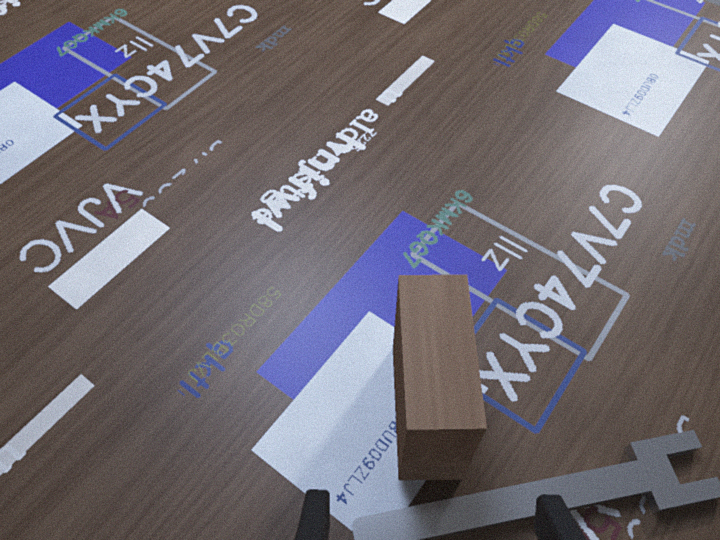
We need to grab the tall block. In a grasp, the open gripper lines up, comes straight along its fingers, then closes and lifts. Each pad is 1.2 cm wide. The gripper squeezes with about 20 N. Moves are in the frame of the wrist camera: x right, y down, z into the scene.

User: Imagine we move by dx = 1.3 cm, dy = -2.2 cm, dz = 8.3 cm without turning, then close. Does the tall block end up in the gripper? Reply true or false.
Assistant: true

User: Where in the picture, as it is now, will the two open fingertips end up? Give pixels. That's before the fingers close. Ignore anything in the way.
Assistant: [374, 365] and [507, 367]

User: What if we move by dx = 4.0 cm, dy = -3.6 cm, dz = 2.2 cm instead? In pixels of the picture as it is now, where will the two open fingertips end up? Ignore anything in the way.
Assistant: [477, 350] and [657, 353]

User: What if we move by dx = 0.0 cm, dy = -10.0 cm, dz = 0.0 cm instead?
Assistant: [330, 100] and [535, 102]

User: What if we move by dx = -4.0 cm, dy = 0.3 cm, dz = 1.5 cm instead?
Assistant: [183, 496] and [369, 500]

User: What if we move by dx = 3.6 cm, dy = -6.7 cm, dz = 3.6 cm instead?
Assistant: [454, 241] and [620, 243]

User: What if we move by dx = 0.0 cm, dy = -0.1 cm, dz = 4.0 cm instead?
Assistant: [336, 455] and [498, 458]

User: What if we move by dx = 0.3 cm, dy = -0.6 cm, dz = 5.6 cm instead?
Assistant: [347, 427] and [497, 430]

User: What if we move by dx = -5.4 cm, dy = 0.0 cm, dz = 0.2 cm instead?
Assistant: [114, 504] and [315, 508]
